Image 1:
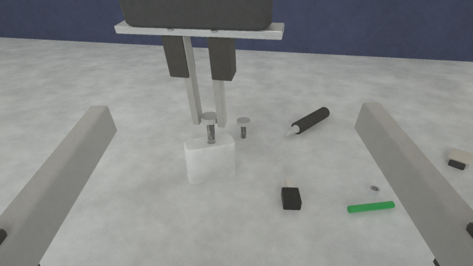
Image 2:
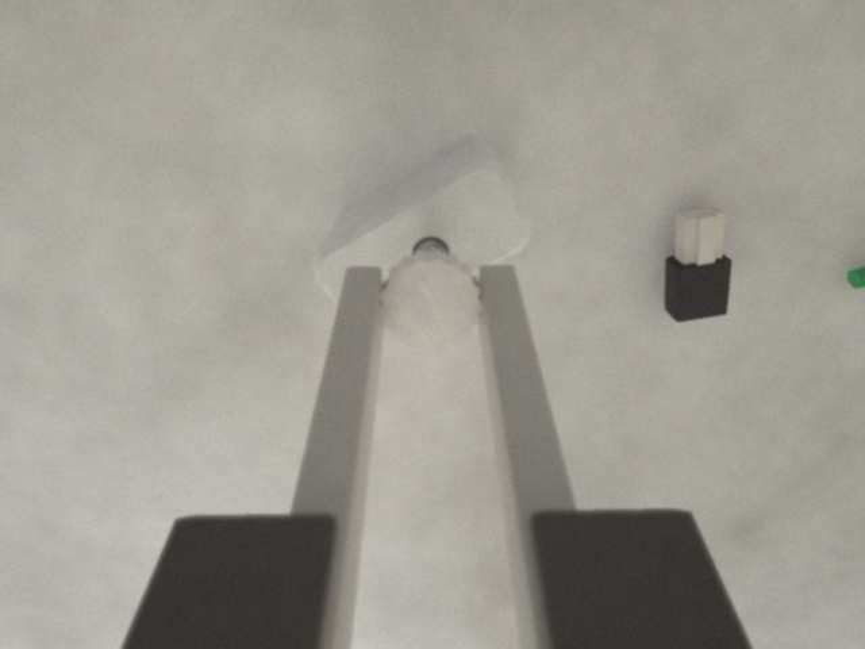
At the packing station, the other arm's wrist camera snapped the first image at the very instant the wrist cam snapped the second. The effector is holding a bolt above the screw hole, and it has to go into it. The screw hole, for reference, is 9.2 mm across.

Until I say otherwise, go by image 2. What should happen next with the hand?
It's lined up and straight, so slide it straight in.
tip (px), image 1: (211, 139)
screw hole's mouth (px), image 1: (211, 142)
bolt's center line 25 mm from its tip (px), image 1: (210, 117)
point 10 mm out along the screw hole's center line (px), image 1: (211, 133)
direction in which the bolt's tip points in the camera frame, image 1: [0.00, 0.87, 0.50]
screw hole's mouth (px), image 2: (431, 254)
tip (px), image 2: (430, 257)
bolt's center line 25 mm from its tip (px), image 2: (431, 302)
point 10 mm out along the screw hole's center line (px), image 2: (431, 270)
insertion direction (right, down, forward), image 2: [-0.01, -0.46, 0.89]
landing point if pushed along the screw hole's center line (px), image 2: (430, 252)
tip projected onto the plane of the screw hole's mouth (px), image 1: (211, 141)
